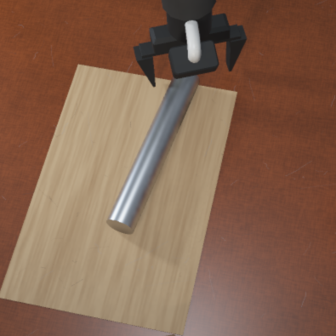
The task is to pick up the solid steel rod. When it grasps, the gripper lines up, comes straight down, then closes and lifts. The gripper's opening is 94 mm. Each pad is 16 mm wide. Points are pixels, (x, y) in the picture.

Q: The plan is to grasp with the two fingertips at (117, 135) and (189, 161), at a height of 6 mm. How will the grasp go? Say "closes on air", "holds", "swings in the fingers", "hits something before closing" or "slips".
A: holds
